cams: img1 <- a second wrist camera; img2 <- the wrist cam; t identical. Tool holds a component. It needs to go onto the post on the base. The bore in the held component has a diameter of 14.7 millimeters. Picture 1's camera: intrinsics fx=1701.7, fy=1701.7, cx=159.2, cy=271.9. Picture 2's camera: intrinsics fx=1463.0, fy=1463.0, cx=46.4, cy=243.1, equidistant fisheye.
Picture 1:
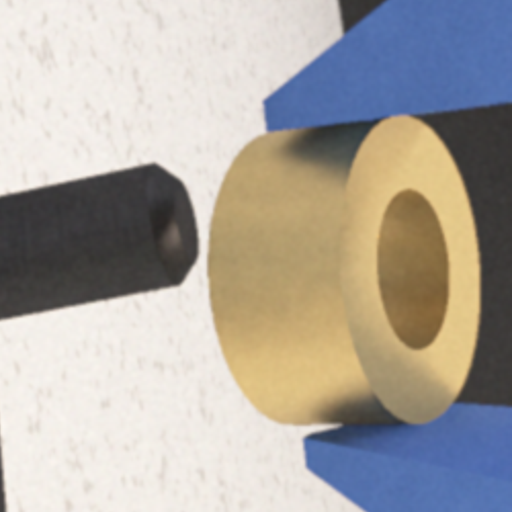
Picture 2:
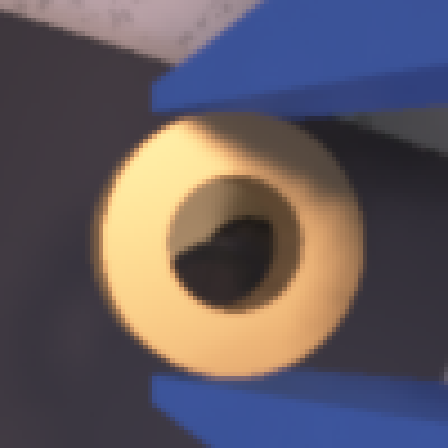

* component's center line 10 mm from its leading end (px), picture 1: [379, 271]
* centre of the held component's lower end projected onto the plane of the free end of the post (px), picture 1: [195, 295]

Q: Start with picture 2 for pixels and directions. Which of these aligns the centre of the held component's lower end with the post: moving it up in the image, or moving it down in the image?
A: down
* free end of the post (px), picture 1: [186, 220]
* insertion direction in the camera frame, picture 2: [0.29, -0.09, 0.95]
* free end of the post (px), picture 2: [204, 296]
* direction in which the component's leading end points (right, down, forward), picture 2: [-0.06, 0.00, 1.00]
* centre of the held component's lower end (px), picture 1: [286, 278]
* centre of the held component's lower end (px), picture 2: [213, 243]
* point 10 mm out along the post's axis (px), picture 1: [285, 200]

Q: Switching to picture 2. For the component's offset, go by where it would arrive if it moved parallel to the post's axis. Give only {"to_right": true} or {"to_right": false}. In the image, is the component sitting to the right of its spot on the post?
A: {"to_right": true}

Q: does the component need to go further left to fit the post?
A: yes
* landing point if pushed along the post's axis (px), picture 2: [226, 237]
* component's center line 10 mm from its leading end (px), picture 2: [229, 243]

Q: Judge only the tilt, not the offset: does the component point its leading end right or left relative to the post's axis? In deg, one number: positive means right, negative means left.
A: -20

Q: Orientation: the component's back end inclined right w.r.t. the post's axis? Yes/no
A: yes

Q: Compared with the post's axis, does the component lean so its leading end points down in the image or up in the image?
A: down

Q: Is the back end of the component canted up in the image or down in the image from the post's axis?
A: up

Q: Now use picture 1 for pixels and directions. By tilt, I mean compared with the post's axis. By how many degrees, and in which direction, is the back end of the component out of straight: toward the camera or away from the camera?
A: 20°, toward the camera

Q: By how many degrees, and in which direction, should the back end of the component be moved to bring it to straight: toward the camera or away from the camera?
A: 20°, away from the camera
